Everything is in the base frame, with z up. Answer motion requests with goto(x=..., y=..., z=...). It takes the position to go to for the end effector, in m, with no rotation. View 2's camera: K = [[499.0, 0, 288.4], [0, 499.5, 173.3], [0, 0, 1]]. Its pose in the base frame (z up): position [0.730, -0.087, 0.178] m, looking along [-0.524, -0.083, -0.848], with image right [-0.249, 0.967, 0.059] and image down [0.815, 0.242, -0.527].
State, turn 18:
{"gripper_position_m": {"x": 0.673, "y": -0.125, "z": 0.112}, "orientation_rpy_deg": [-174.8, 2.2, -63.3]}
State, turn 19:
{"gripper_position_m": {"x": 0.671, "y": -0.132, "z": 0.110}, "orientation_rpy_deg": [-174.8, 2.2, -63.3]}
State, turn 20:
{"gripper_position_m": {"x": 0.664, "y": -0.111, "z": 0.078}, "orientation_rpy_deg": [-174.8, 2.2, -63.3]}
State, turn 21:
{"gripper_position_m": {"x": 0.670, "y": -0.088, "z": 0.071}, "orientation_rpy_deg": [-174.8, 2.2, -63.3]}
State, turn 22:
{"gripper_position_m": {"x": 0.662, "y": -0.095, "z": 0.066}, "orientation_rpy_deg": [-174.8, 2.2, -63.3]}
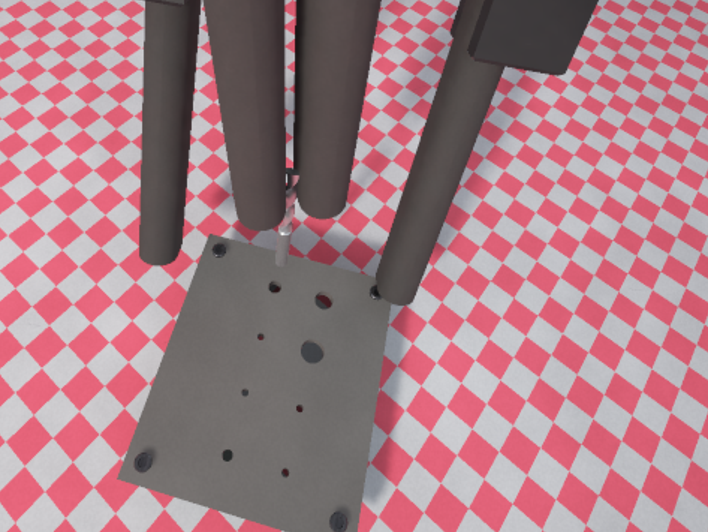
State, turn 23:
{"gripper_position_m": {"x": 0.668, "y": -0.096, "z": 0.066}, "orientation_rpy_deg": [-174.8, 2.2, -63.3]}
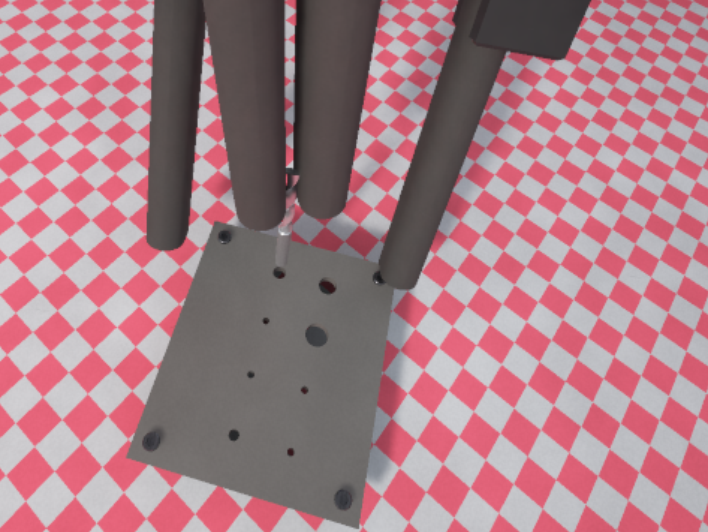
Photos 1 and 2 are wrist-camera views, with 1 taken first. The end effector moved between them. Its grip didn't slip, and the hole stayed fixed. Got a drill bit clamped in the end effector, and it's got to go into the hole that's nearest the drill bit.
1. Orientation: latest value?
[-174.8, 2.2, -63.3]
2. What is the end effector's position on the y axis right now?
-0.096
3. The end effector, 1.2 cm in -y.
goto(x=0.668, y=-0.108, z=0.066)
